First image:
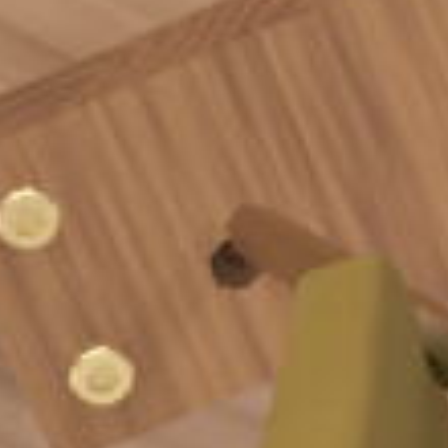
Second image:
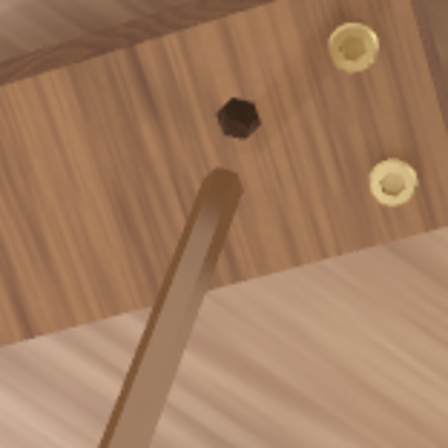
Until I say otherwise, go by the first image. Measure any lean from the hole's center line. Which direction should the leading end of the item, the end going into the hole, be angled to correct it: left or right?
right
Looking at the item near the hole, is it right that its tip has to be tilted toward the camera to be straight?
Yes
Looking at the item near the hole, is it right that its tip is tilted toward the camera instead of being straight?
No
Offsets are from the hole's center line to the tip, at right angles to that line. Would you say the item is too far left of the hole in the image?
No
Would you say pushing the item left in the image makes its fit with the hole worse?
No
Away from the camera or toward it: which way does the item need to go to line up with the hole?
away
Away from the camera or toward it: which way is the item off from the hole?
toward
